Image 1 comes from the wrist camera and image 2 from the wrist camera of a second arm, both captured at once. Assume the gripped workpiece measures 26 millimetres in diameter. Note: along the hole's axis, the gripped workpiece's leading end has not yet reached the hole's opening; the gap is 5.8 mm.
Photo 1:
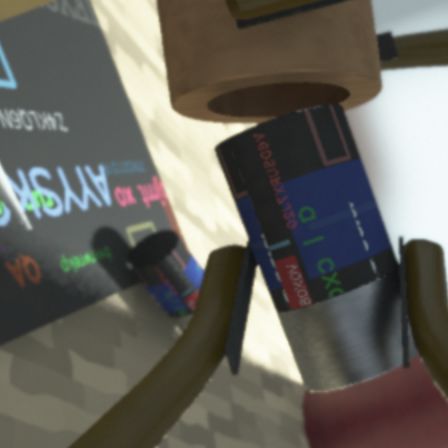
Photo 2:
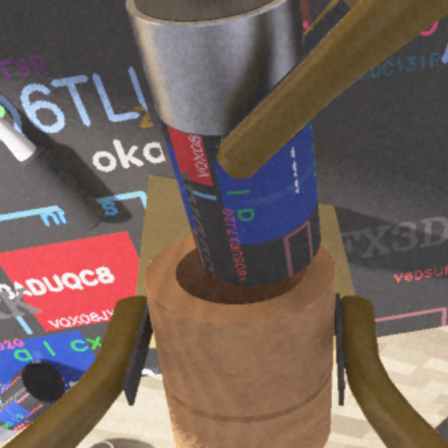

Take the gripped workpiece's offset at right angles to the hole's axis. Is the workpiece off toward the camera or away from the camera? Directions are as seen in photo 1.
toward the camera
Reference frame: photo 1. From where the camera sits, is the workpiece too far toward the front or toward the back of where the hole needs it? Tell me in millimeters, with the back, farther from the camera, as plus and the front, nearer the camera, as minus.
-4.2 mm
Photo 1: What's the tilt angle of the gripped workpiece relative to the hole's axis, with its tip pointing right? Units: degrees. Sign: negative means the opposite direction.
-13
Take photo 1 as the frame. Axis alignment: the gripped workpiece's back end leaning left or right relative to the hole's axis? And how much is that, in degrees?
13° right
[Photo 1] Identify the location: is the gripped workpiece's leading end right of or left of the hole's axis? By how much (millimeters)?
0.9 mm left
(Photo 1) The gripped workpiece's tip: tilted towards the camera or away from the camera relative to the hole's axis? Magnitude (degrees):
3° towards
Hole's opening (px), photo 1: (279, 101)
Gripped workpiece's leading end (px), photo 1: (278, 126)
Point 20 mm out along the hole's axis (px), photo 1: (293, 201)
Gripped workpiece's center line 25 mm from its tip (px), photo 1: (323, 248)
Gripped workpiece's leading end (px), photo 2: (259, 243)
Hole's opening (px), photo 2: (241, 267)
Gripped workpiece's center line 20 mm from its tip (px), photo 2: (244, 161)
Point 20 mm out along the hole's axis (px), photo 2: (234, 180)
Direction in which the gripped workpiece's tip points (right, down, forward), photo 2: [0.08, 0.65, 0.75]
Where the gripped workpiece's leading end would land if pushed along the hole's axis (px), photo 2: (261, 267)
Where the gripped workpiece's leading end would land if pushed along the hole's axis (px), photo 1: (274, 96)
